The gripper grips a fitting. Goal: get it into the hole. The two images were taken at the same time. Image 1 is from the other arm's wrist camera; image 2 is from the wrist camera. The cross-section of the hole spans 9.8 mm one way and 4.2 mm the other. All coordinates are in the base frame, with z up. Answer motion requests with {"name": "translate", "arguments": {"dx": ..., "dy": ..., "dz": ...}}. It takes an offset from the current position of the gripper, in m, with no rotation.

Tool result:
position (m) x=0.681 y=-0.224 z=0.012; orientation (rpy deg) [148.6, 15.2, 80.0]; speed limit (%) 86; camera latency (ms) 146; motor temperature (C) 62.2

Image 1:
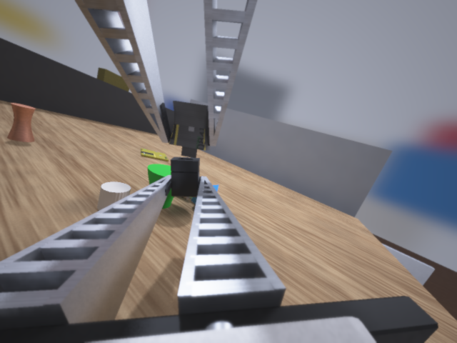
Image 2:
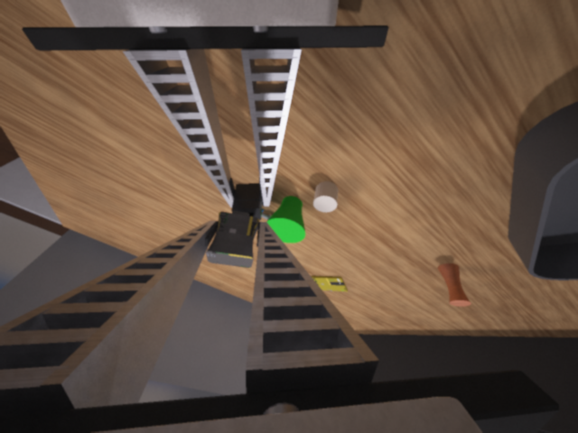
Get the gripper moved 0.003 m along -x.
{"name": "translate", "arguments": {"dx": -0.003, "dy": 0.000, "dz": 0.000}}
